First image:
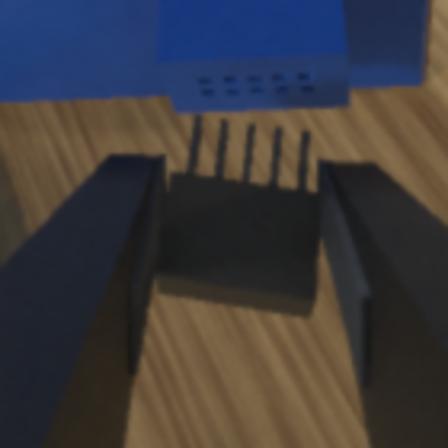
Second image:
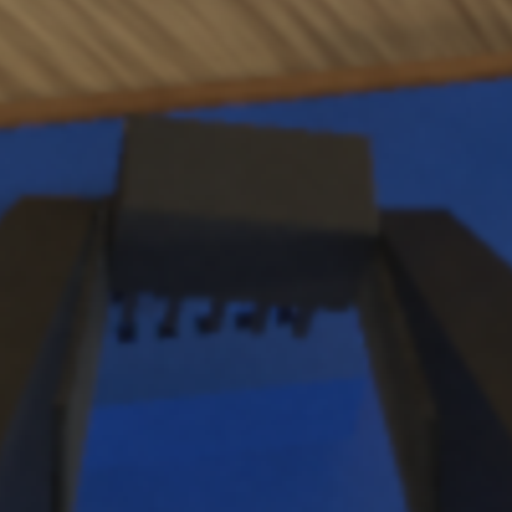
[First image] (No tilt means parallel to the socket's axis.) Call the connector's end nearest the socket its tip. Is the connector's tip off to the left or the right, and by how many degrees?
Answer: The right, 6°
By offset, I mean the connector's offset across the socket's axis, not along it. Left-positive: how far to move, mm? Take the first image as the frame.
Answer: -1 mm
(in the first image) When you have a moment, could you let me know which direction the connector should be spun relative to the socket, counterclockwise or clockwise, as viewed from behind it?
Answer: Counterclockwise
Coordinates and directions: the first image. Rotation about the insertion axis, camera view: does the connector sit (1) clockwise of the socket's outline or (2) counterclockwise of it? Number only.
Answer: 1
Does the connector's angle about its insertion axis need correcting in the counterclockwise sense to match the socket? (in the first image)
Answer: Yes.
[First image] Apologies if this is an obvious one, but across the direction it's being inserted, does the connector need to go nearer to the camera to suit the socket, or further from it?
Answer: further
